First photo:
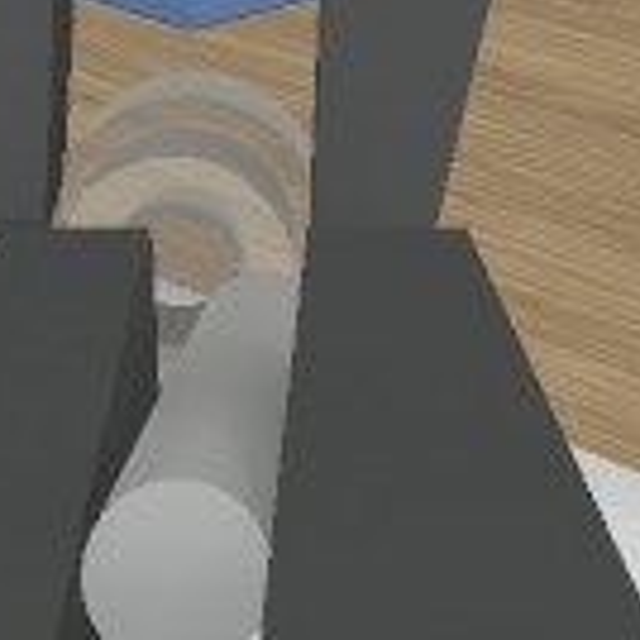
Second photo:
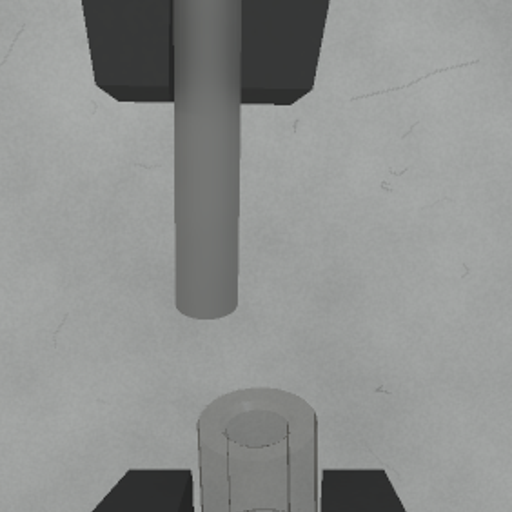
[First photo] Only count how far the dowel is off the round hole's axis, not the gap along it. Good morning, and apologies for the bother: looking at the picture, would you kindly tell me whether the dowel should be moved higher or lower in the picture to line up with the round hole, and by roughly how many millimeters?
Higher, by 0.8 mm
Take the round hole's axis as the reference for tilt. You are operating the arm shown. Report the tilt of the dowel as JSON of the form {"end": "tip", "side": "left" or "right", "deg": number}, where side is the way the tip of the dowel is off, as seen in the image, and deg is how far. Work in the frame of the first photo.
{"end": "tip", "side": "right", "deg": 2.4}
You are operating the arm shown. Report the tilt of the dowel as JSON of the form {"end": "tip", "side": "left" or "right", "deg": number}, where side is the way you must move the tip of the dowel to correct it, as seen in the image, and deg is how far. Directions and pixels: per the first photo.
{"end": "tip", "side": "left", "deg": 2.4}
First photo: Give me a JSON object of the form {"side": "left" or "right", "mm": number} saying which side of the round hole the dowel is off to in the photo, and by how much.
{"side": "right", "mm": 4.5}
